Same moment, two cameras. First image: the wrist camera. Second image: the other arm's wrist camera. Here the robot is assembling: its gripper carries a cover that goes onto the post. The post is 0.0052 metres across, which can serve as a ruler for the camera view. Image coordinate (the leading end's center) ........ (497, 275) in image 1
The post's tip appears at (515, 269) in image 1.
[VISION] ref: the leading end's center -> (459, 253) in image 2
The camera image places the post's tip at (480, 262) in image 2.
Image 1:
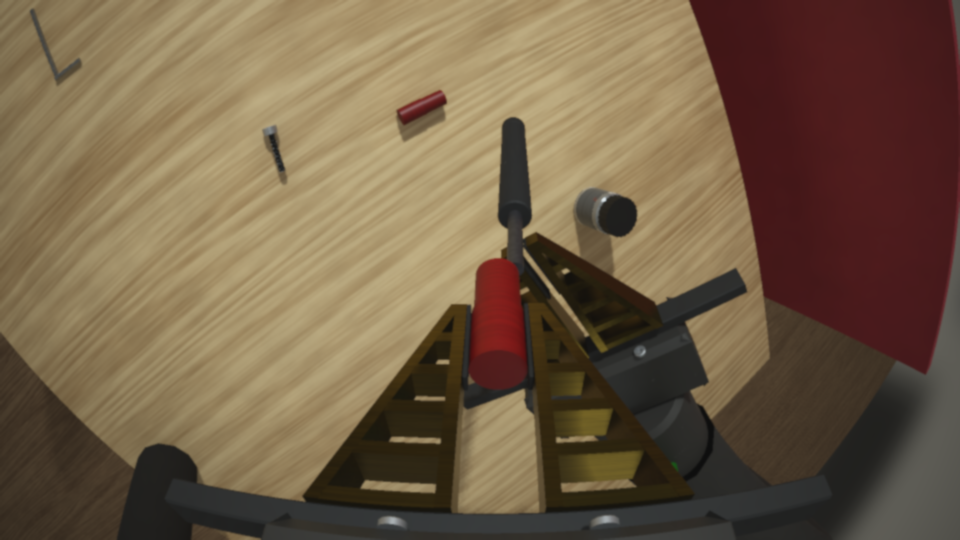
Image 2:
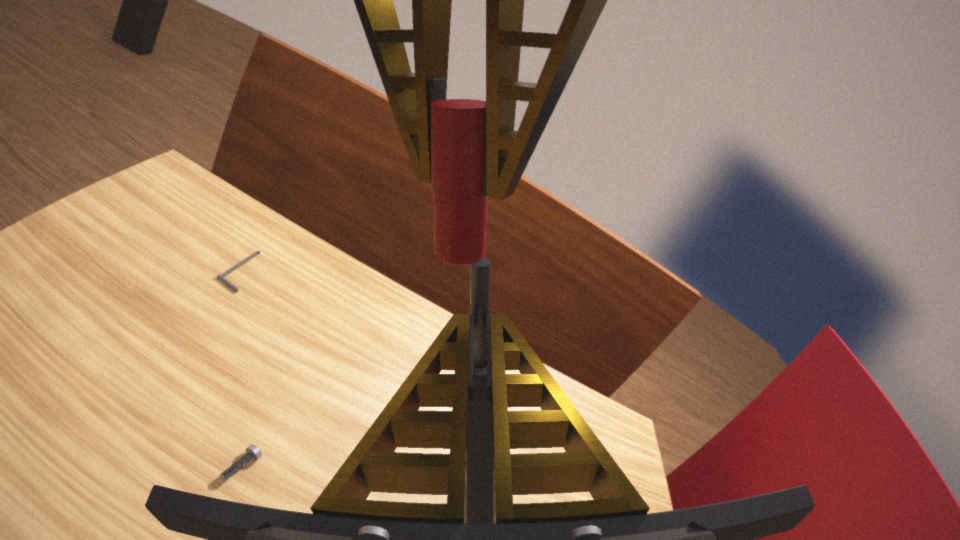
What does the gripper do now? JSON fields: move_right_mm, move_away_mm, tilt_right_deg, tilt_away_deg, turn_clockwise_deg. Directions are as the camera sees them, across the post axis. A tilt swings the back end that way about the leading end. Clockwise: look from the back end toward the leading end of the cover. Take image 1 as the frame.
{"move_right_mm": 5.4, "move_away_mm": -1.2, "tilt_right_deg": -2, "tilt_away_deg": 0, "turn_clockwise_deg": 0}
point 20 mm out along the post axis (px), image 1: (515, 313)
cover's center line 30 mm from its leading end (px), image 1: (497, 346)
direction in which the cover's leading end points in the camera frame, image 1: [0.02, -0.58, 0.81]
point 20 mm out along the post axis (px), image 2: (480, 187)
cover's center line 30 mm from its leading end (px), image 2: (461, 138)
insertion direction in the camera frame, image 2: [0.00, 0.88, 0.47]
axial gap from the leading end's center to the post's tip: 1.6 mm
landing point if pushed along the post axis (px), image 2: (459, 259)
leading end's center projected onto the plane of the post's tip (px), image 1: (497, 272)
